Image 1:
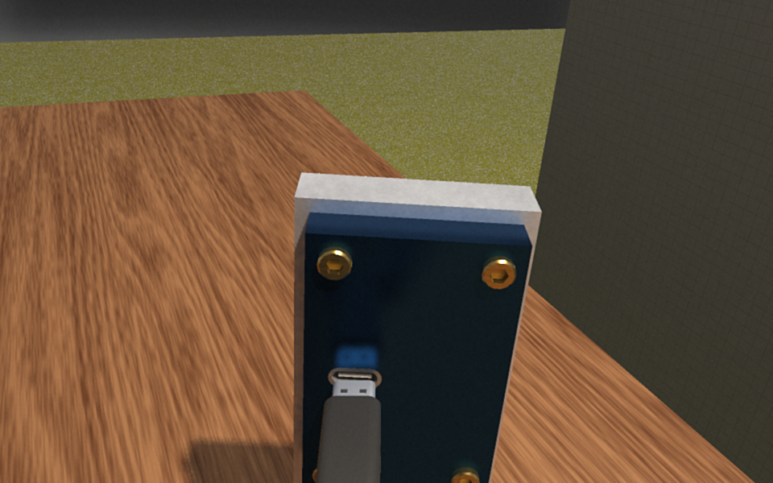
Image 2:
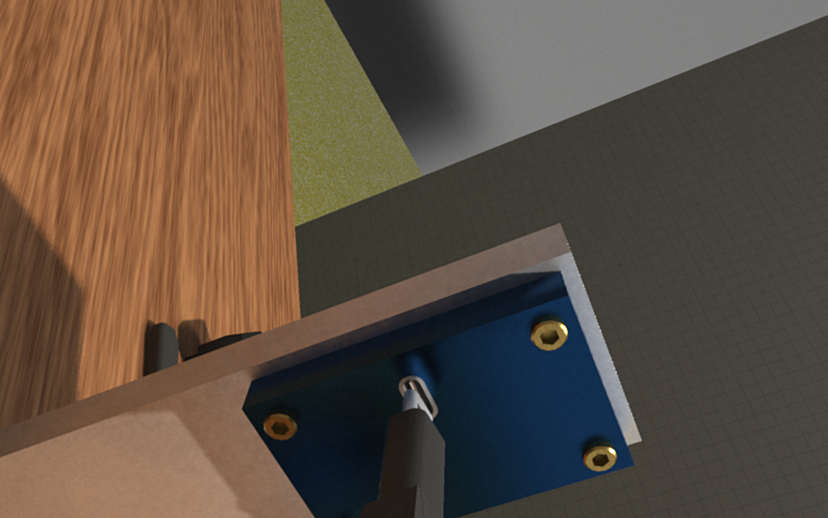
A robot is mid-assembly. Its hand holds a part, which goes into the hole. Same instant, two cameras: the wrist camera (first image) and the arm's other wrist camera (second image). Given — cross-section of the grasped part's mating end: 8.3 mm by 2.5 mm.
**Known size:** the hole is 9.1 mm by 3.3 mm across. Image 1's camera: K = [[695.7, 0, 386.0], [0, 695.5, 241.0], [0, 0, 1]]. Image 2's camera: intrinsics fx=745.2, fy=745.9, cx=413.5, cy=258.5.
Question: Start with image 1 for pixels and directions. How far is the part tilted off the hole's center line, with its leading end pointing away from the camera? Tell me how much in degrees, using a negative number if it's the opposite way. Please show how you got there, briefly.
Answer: If it were straight, the part would be seen about 40° from end-on
It's seen about 42° from end-on
Its tail end leans 42 - 40 = 2° further from the camera, so its leading end points nearer to the camera
=> -2

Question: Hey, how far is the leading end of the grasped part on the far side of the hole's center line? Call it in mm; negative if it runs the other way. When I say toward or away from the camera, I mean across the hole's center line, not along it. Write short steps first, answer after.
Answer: Image 1: leading end at (354, 384), hole at (354, 378)
Image 2: leading end at (418, 405), hole at (418, 398)
Let g be the gap along the axis, d the offset away from image 1's camera, and s the offset to the right in image 1
s ≈ 0.0 mm
In image 1 it looks 1.2 mm out along the axis: 0.63 g + 0.78 d = 1.2
In image 2 it looks 0.0 mm across the axis (right is positive): -0.92 d + 0.4 s = 0.0
Solving: g = 1.9 mm, d = 0.0 mm
=> 0.0

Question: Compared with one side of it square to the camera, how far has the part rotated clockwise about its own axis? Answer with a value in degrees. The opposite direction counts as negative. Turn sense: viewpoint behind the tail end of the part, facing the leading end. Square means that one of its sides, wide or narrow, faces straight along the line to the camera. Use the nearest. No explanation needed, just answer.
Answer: -4
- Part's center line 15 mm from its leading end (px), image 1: (350, 441)
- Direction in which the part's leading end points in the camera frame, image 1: [0.00, -0.50, 0.87]
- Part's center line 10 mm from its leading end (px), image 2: (415, 443)
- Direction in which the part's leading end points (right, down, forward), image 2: [0.05, -0.48, 0.88]
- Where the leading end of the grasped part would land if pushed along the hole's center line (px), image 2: (418, 398)
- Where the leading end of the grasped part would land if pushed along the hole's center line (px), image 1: (354, 378)

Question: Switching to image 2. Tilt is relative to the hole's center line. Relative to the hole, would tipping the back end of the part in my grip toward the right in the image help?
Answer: Yes

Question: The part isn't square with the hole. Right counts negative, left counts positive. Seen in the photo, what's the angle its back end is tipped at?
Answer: 2°
